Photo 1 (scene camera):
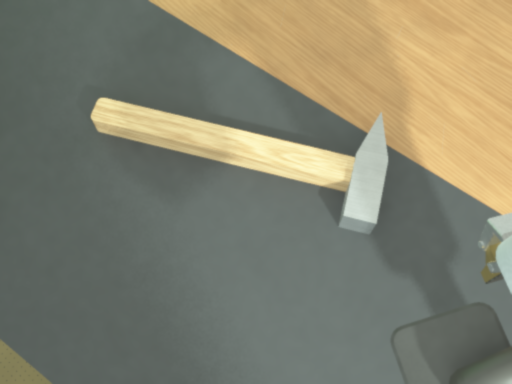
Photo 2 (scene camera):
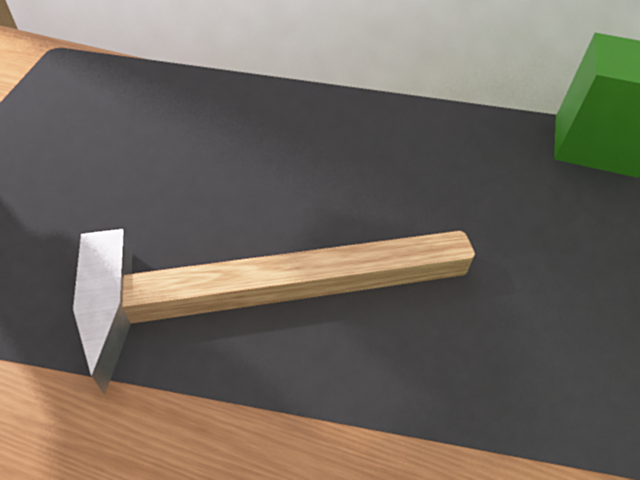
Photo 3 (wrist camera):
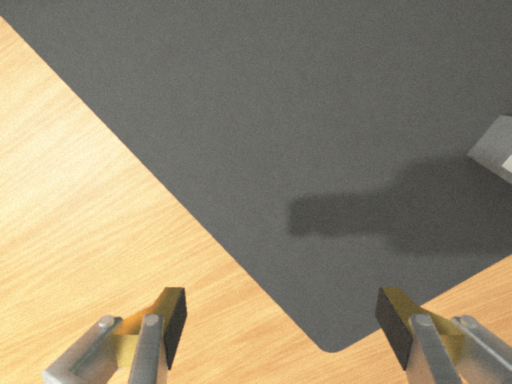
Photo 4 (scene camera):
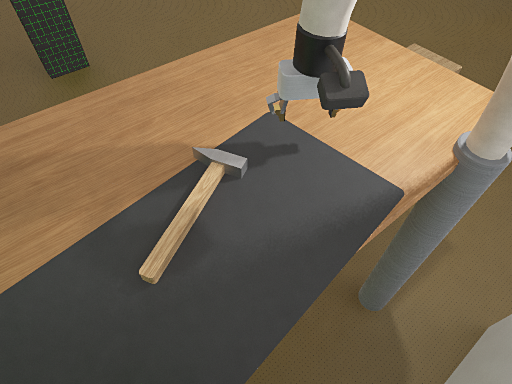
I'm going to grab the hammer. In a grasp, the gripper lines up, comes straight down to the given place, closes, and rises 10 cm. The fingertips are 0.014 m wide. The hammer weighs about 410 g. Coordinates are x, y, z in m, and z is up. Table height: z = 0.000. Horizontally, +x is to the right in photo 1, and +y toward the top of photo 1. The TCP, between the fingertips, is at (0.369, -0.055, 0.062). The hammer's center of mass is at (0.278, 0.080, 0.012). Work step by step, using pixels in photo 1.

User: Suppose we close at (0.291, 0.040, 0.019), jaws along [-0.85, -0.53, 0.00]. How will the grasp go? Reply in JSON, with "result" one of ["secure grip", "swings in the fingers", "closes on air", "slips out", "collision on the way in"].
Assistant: Open fingertips: (325, 246) and (409, 194)
Their height above the table: 0.019 m
Way in: clear.
The fingers overlap it by 0.005 m from their tips.
They meet a corner or a slope.
That's too steep for friction to hold.
Answer: {"result": "slips out"}
